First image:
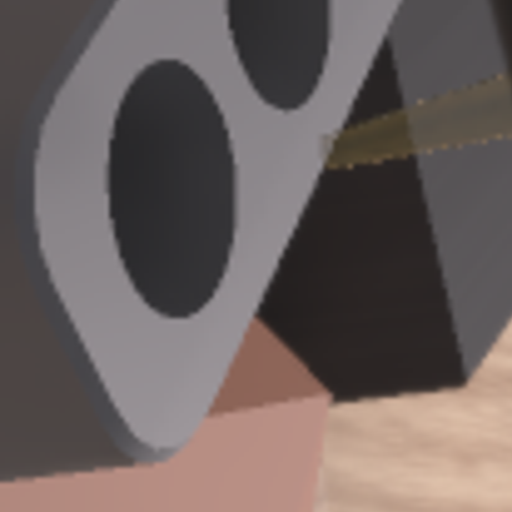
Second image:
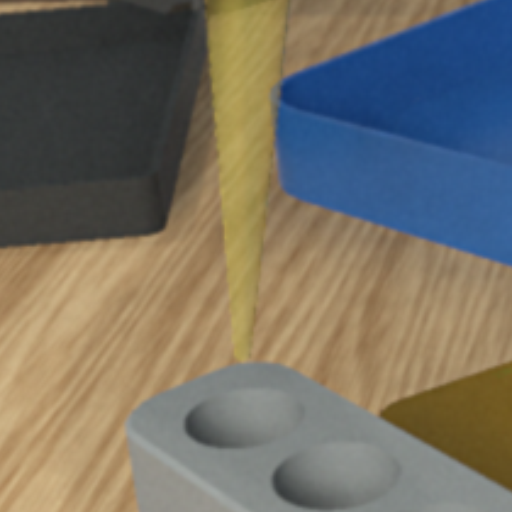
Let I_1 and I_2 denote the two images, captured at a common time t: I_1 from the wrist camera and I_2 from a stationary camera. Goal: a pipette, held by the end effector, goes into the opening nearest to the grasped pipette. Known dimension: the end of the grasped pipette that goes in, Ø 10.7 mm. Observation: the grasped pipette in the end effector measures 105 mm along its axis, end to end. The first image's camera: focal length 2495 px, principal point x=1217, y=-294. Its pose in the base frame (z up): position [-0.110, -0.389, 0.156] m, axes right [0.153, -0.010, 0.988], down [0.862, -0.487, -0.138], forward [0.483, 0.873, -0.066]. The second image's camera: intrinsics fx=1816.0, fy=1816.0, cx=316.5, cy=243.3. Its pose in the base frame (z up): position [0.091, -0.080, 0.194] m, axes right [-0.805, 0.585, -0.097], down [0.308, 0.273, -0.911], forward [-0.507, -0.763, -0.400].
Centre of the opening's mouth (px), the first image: x=175, y=187
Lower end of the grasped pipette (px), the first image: x=326, y=152
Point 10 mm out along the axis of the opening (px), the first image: x=327, y=167
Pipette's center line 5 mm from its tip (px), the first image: x=404, y=132
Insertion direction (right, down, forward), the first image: [-0.99, 0.14, 0.07]
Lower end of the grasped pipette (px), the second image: x=242, y=356
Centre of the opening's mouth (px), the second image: x=244, y=417
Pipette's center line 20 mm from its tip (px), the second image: x=244, y=223
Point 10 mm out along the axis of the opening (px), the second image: x=235, y=351
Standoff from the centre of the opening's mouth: 0.010 m
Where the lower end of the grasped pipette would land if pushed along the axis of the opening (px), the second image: x=250, y=419
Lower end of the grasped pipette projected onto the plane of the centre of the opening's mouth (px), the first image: x=180, y=172
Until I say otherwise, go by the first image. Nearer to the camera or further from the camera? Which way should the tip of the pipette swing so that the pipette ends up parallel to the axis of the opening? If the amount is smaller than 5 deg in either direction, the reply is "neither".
Further
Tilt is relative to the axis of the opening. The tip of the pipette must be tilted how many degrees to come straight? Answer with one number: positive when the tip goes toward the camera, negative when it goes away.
-7°
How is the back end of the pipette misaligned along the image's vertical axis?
Tilted up
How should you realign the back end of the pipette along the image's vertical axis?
Tilt it down
